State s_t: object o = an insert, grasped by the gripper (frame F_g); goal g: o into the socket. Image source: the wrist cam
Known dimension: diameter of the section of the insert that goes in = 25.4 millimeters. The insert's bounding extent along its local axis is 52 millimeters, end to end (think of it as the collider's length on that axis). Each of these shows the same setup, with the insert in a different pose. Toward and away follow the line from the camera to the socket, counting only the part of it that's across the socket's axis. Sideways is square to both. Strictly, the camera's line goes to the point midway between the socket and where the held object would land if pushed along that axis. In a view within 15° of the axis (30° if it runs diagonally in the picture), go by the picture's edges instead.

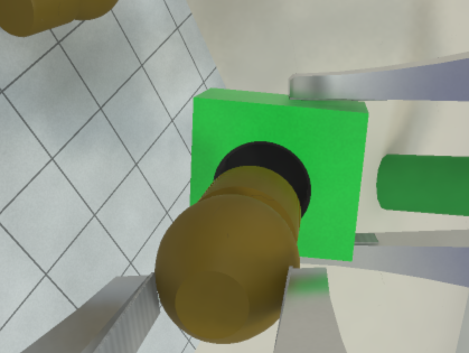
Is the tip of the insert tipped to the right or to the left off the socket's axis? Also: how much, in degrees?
0.0 degrees
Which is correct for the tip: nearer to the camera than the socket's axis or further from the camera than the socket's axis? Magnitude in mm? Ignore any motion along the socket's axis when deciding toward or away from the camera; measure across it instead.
0.0 mm
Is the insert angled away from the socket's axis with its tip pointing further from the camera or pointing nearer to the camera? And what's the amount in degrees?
0.0 degrees
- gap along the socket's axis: 21.6 mm

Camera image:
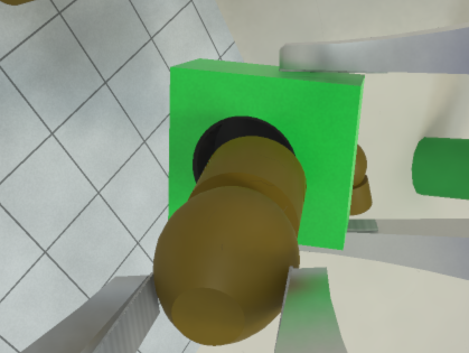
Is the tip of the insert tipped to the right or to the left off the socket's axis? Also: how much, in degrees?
2.5 degrees left
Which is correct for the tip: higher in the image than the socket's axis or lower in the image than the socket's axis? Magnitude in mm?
0.1 mm lower
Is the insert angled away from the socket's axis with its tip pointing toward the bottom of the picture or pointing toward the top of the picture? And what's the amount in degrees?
10.6 degrees up
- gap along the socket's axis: 10.1 mm

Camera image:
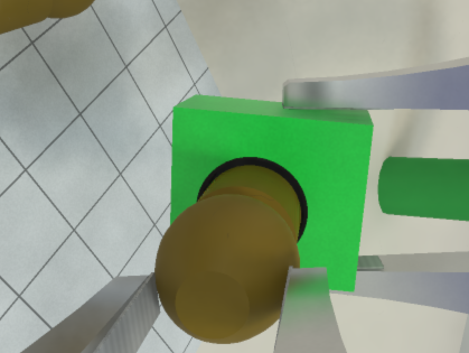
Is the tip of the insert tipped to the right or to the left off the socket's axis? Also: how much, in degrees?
0.0 degrees
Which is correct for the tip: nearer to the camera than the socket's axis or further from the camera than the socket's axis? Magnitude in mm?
0.1 mm further
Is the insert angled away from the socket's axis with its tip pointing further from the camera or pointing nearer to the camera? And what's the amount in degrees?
0.1 degrees further
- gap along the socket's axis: 0.2 mm

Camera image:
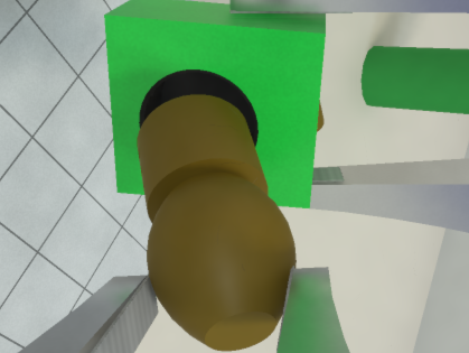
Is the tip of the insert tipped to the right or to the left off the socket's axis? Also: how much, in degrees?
26.7 degrees left
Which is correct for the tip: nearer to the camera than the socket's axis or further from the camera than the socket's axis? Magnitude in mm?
0.4 mm nearer
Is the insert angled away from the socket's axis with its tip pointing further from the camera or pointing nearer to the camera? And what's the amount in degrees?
10.0 degrees nearer
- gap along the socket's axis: 6.4 mm

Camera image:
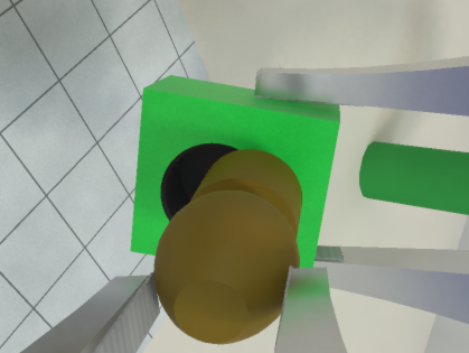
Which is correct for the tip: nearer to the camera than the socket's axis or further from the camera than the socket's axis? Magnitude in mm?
6.4 mm nearer
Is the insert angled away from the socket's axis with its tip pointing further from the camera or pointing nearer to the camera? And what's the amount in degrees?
3.9 degrees nearer
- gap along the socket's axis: 3.4 mm

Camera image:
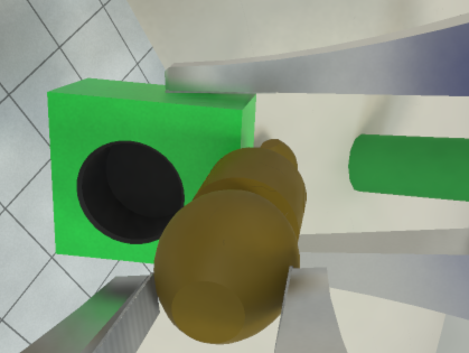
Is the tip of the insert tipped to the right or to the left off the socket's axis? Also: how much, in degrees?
1.6 degrees right
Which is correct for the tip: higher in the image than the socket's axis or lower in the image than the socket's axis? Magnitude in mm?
2.2 mm higher
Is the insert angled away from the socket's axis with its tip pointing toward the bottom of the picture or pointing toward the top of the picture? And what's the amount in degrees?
4.9 degrees up
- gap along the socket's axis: 3.9 mm

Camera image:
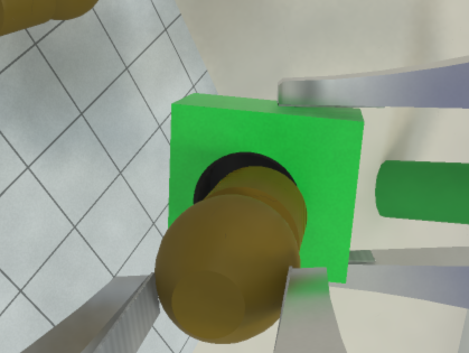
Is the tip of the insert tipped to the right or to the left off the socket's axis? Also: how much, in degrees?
2.2 degrees right
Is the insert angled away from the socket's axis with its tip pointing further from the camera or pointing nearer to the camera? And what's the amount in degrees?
1.2 degrees nearer
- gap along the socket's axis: 5.9 mm

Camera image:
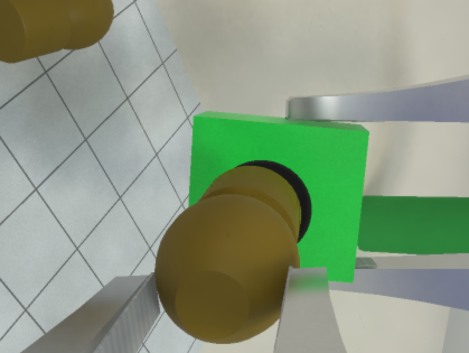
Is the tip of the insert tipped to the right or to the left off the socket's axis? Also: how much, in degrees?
3.1 degrees right
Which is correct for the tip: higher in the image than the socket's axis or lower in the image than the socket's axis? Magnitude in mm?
3.3 mm higher
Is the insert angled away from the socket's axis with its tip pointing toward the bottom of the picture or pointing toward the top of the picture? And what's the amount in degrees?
4.9 degrees up
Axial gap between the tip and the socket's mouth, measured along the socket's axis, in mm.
Hard to tell from nearly end-on: probably 11 to 29 mm. A side view would help.
